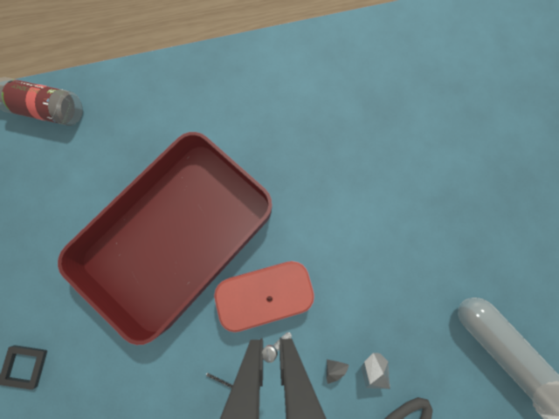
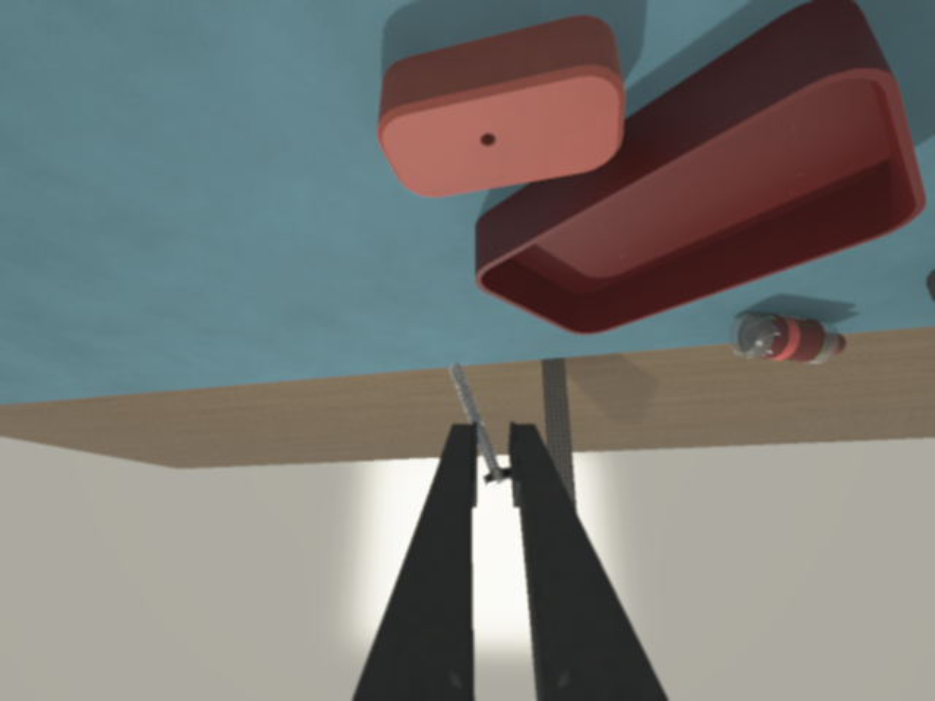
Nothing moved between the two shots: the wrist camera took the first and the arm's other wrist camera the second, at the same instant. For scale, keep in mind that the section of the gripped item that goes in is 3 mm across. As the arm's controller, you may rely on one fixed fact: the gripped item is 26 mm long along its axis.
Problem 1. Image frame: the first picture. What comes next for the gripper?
Swing the gripped item's back end 20 degrees right, pivoting on its tip. Shift the gripped item 8.8 mm left and 6.0 mm up in the image. Then guide it straight in.
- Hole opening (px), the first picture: [269, 299]
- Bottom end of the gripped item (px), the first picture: [288, 335]
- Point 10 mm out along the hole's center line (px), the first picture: [269, 301]
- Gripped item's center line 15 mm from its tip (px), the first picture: [278, 345]
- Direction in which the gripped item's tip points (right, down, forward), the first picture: [0.31, 0.15, 0.94]
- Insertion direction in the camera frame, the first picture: [-0.03, 0.17, 0.99]
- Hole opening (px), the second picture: [488, 139]
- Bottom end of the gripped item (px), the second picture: [454, 366]
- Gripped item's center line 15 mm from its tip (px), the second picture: [479, 430]
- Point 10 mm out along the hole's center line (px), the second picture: [488, 167]
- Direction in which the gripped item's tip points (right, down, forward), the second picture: [-0.34, -0.87, 0.36]
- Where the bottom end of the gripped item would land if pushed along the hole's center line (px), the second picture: [457, 122]
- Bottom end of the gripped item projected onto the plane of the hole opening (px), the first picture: [281, 308]
